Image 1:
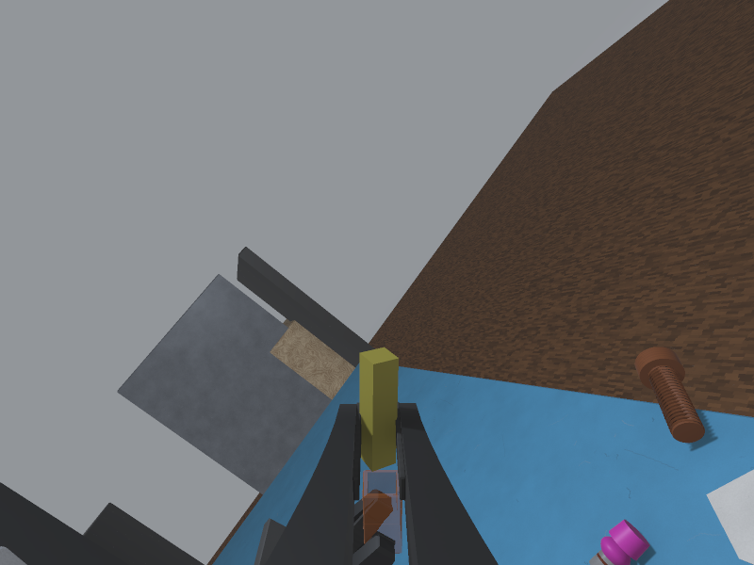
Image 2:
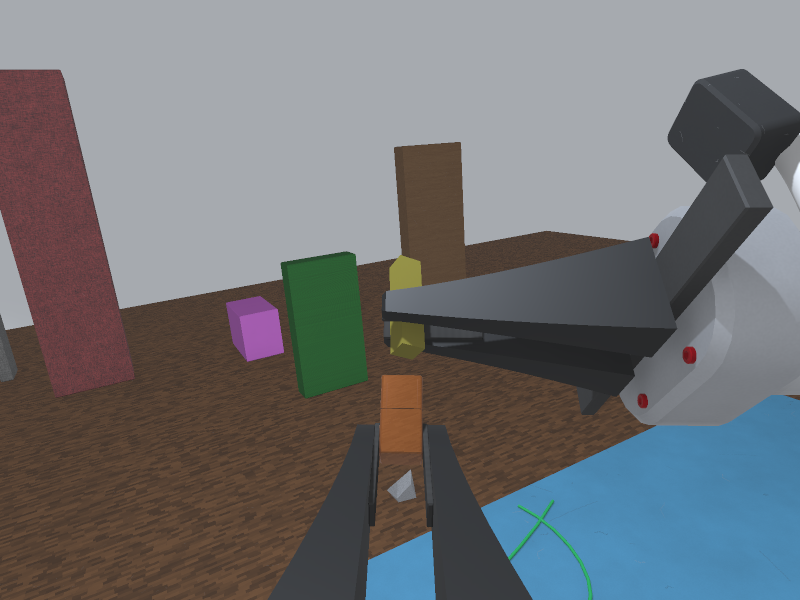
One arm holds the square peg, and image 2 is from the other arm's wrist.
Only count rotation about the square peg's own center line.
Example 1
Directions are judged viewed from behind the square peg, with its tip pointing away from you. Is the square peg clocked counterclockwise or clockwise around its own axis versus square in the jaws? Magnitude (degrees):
29° counterclockwise

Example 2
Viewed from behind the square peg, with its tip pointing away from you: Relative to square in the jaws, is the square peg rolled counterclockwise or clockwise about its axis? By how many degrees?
29° counterclockwise

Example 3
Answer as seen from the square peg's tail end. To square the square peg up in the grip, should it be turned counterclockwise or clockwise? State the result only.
clockwise

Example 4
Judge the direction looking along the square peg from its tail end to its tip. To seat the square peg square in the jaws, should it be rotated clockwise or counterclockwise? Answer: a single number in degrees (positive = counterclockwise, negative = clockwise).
-29
